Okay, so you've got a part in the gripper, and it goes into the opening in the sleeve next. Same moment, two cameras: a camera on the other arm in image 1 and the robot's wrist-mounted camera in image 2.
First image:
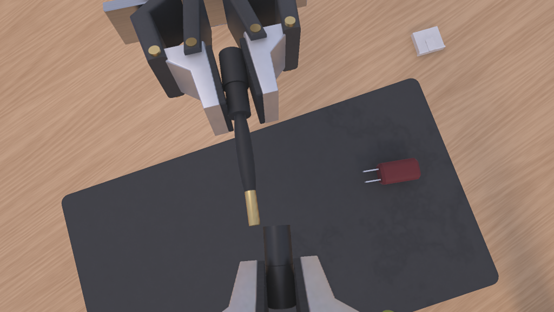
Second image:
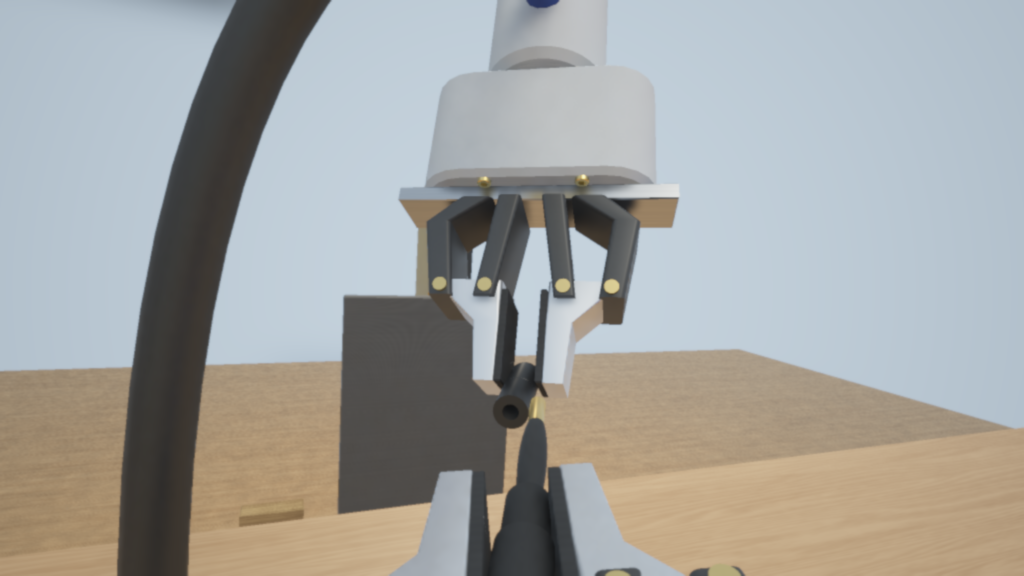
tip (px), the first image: x=254, y=225
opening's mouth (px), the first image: x=276, y=225
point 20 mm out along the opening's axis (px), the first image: x=272, y=173
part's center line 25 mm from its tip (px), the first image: x=245, y=160
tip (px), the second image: x=538, y=403
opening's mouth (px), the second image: x=510, y=412
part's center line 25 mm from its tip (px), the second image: x=533, y=451
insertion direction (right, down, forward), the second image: [0.18, -0.21, 0.96]
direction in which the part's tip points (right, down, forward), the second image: [0.09, -0.25, 0.96]
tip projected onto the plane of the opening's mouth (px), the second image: x=538, y=402
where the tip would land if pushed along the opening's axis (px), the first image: x=254, y=227
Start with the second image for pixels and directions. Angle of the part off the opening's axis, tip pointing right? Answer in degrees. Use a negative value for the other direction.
-5.5
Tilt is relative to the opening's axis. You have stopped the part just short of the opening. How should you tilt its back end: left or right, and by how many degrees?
Left, 5.5°
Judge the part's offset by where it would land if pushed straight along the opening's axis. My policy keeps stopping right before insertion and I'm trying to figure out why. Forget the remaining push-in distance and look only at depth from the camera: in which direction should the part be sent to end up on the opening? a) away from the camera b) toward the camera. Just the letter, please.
a
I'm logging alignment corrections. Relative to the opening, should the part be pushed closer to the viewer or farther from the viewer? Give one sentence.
It should be pushed farther from the viewer.
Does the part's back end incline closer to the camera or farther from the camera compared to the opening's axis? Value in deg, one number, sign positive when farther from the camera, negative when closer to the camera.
0.7
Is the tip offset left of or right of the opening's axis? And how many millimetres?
6.3 mm right
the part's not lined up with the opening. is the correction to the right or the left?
to the left
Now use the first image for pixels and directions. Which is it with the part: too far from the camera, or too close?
Too close to the camera, 3.3 mm.
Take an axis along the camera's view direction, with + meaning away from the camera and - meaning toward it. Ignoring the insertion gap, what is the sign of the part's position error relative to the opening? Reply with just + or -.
-
